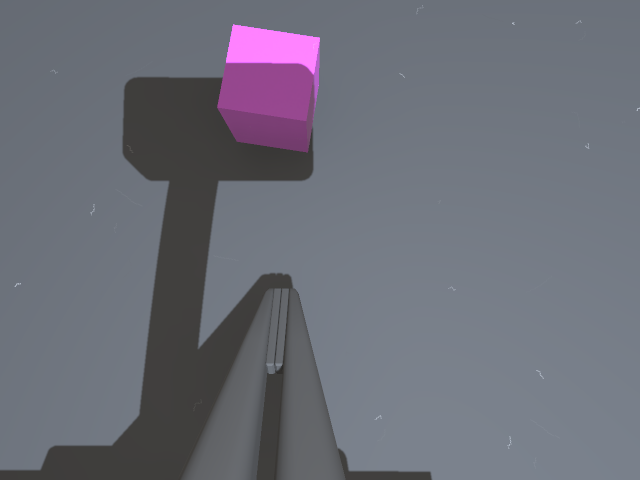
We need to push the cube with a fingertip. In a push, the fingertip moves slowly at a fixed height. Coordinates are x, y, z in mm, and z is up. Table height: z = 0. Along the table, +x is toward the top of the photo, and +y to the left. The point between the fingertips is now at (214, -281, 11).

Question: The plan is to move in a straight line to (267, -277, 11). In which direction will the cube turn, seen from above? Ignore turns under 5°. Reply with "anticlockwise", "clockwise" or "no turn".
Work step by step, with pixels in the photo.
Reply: The push goes from (282, 292) to (273, 126).
In the photo, it goes mostly up.
The center of mass is at (274, 94).
The push's line passes through the center of mass.
Pushing up, through the center of mass, slides it with almost no turn.
Answer: no turn

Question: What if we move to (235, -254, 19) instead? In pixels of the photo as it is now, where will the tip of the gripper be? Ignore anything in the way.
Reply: (187, 221)

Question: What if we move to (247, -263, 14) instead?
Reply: (226, 186)
